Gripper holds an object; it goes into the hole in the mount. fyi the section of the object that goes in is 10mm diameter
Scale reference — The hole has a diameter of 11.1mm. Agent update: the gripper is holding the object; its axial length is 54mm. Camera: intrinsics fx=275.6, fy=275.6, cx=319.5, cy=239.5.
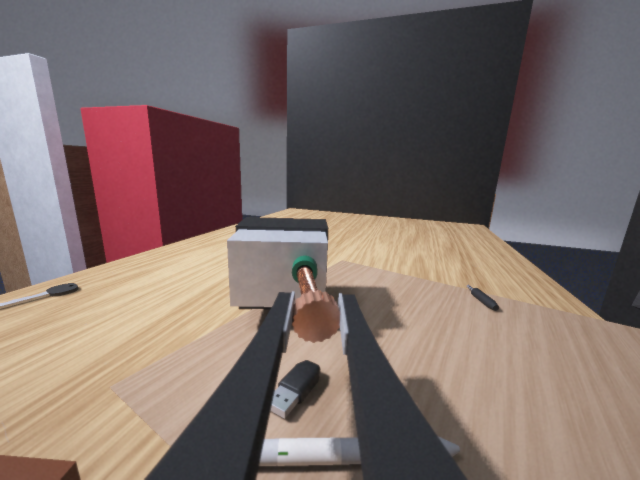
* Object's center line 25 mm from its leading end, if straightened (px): x=303, y=290
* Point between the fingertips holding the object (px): x=316, y=301
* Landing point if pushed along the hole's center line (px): x=304, y=273
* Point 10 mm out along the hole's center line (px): x=304, y=278
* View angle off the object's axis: 26 degrees
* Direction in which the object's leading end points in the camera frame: [-0.17, -0.31, 0.94]
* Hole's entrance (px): x=304, y=272
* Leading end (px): x=304, y=274
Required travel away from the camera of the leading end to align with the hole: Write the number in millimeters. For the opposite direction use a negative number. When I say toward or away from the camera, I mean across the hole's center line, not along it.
-0.7
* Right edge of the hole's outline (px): x=312, y=272
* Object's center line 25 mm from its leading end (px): x=309, y=292
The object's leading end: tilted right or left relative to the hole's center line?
Left
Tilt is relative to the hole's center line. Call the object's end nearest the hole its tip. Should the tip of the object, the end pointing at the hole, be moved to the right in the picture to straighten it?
Yes
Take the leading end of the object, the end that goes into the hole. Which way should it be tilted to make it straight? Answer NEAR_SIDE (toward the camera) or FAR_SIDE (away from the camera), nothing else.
FAR_SIDE
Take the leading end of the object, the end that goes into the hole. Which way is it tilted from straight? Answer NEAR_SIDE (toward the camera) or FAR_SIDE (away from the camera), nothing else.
NEAR_SIDE
